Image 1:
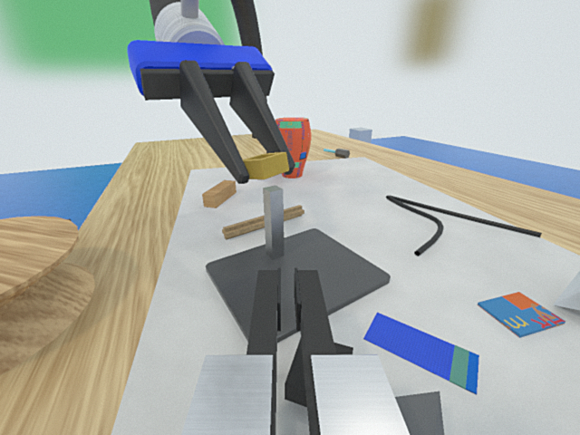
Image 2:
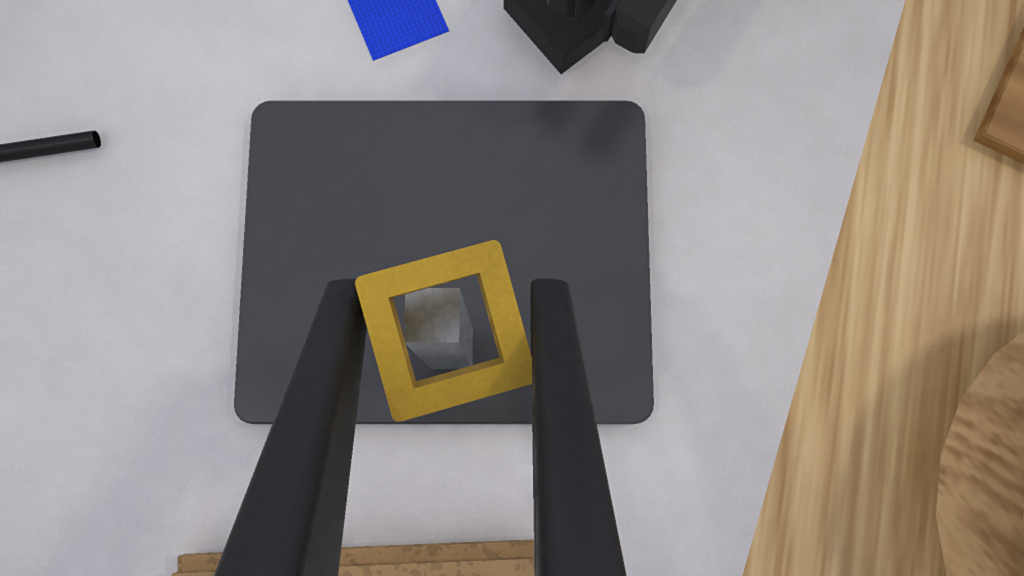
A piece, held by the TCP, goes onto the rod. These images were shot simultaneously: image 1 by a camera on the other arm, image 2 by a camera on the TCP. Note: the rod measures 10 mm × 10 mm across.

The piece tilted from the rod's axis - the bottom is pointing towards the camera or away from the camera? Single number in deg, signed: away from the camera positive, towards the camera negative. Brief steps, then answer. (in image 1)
If it were straight, the piece would be seen about 73° from end-on
It's seen about 80° from end-on
Its upper end leans 80 - 73 = 7° away from the camera, so its bottom points towards the camera
Final answer: -7
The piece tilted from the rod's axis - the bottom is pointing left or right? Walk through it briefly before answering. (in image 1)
Bottom at (265, 174)
10 mm back along its center line: (262, 159)
If it were straight, that would be at (264, 159)
The difference has a component of 2.4 px left
At about 1.55 px/mm, that's 2.4 / 1.55 = 1.5 mm
Its upper end leans asin(1.5 / 10) = 9° that way, so its bottom points right
Final answer: right
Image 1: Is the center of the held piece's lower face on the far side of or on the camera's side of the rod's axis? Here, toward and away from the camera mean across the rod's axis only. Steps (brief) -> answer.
Bottom at (265, 174), rod at (272, 188)
Gap along the axis ≈ 9.2 mm
Pushed straight on, it lands at (265, 188)
Its miss has a component of 0.8 px away from the camera
Scale that way ≈ 0.5 px/mm
Offset = 0.8 / 0.5 = 1.6 mm
Final answer: far side
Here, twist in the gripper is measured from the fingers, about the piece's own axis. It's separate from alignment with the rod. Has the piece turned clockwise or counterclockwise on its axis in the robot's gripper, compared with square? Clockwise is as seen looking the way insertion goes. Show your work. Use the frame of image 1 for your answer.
Across its bottom, its midline runs from (251, 179) to (277, 170)
Square in the fingers, that would run from (249, 179) to (280, 170)
So it's rolled about 15° counterclockwise
Final answer: counterclockwise
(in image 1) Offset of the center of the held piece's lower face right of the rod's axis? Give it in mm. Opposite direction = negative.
-4.7
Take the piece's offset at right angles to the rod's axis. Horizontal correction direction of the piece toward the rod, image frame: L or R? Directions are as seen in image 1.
R
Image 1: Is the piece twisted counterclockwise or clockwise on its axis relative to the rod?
counterclockwise
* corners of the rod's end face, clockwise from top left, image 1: (262, 187), (275, 185), (283, 189), (270, 192)
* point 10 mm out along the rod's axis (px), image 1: (272, 174)
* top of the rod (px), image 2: (432, 315)
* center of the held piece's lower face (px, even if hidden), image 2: (446, 327)
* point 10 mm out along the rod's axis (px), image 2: (426, 306)
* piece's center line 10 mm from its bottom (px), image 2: (446, 329)
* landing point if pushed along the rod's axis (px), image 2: (450, 334)
